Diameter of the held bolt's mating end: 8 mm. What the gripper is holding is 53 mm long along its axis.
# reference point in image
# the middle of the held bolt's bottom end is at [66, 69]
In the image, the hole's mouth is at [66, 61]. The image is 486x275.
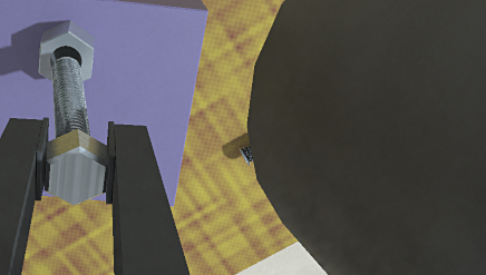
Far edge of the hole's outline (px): [63, 76]
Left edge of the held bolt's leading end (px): [52, 67]
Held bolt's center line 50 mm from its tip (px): [76, 169]
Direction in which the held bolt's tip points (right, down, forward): [-0.11, -0.53, 0.84]
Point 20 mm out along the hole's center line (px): [61, 85]
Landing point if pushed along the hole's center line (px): [67, 64]
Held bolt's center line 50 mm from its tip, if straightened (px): [53, 148]
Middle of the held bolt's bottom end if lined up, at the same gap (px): [65, 66]
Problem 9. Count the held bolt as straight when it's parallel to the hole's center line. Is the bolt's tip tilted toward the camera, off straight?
Yes.
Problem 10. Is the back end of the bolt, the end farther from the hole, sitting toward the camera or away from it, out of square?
Away from it
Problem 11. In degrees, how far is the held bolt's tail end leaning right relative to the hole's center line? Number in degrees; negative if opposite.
5.9
